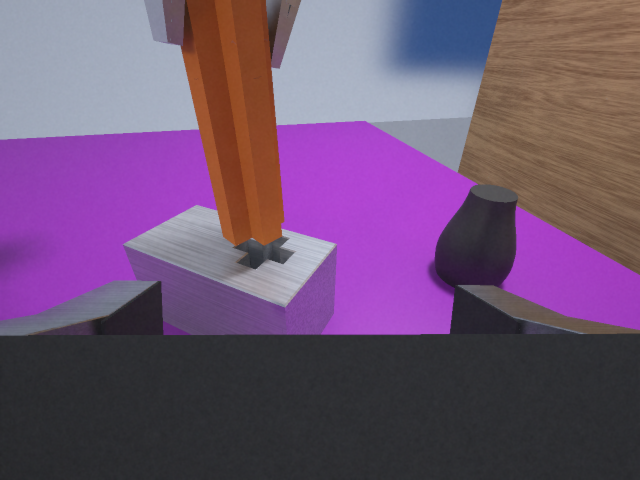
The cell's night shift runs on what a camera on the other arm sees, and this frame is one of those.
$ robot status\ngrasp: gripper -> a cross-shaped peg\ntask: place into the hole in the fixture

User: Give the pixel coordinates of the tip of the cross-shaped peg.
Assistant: (254, 229)

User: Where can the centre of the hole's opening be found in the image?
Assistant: (264, 249)

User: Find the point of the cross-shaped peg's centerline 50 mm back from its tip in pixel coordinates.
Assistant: (238, 117)

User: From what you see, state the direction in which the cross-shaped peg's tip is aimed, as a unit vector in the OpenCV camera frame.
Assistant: [0.01, 0.82, 0.57]

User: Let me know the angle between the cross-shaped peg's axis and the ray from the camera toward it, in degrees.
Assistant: 58°

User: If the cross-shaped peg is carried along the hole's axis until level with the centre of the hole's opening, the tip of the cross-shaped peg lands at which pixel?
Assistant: (257, 247)

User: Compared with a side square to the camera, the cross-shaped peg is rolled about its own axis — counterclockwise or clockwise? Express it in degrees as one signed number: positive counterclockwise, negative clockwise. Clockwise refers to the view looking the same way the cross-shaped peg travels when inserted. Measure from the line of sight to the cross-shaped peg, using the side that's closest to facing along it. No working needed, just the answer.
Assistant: +31

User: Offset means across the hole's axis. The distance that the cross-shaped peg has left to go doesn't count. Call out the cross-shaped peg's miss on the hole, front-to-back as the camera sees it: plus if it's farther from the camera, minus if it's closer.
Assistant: +2.5 mm

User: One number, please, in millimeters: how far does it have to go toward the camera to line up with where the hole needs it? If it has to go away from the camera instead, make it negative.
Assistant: +2.5 mm

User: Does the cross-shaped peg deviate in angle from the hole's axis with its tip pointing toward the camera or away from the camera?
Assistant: Away

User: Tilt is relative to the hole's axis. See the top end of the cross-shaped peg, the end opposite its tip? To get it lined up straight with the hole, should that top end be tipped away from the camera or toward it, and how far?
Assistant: Away from the camera, 2 degrees.

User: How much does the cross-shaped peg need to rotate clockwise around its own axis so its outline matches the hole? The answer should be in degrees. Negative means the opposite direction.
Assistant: -18

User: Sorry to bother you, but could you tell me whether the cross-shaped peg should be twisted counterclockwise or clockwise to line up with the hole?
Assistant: Counterclockwise

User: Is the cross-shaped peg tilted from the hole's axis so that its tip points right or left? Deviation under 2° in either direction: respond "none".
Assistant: none

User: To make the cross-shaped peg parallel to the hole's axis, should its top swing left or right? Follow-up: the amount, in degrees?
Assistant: Right, 1°
